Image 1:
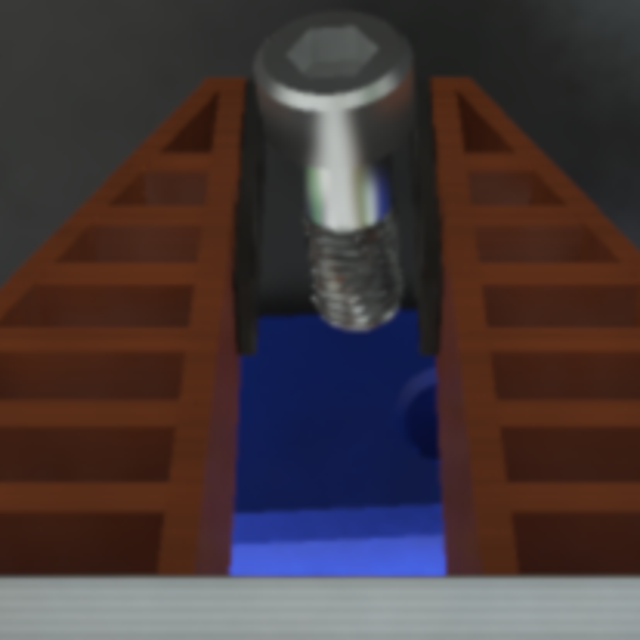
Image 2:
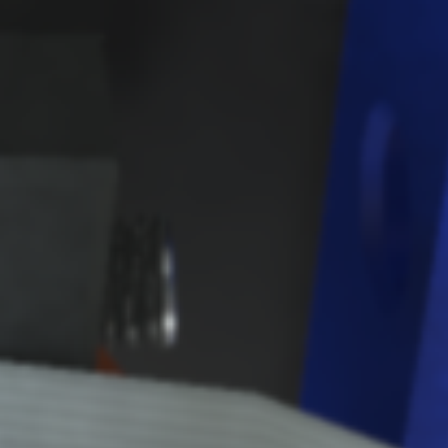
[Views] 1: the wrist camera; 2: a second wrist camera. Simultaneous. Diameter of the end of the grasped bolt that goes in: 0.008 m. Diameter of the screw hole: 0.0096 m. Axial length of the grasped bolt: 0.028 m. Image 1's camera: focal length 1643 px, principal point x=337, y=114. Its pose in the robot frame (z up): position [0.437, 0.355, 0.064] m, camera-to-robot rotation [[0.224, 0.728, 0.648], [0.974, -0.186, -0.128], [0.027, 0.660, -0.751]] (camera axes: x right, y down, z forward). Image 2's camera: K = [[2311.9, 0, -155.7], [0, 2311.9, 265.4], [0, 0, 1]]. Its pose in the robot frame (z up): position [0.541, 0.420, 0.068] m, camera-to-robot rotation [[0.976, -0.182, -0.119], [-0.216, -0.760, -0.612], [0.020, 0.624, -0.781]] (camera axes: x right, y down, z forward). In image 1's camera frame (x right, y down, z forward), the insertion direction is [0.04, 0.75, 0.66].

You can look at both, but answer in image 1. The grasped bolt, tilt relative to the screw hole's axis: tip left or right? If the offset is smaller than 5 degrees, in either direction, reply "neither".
neither

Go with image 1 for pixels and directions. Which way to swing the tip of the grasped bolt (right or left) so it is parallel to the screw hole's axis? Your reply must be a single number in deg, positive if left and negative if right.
3

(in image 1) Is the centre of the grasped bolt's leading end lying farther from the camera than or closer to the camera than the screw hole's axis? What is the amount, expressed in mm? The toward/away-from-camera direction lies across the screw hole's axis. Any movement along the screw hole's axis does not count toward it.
farther, 5 mm

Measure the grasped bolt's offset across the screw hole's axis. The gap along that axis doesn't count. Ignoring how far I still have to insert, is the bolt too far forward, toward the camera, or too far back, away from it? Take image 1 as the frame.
It's too far back.

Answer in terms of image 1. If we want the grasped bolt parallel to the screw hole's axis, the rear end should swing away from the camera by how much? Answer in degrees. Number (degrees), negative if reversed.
-2

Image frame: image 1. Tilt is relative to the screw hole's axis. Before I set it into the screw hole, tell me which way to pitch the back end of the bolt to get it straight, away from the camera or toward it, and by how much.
Toward the camera by 2°
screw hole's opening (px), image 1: x=458, y=413
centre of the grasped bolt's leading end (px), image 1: x=359, y=299
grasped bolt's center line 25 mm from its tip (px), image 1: x=334, y=77
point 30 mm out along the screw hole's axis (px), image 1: x=461, y=171
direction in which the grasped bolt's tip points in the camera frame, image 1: [0.09, 0.77, 0.63]
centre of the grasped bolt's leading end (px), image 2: x=168, y=280
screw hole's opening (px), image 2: x=384, y=209
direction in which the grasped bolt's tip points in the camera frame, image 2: [1.00, -0.05, -0.06]
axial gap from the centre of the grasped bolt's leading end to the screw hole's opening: 10 mm
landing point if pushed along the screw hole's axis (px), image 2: x=349, y=273
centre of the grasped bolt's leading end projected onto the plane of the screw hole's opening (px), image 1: x=362, y=375

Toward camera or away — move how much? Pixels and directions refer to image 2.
9 mm toward the camera.

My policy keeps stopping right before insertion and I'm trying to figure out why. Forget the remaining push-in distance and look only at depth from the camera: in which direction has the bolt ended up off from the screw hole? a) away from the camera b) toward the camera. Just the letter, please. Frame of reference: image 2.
a

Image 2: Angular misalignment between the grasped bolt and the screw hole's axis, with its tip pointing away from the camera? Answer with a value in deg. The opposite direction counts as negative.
-3

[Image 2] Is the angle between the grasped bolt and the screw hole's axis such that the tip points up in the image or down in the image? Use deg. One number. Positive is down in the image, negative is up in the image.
-1
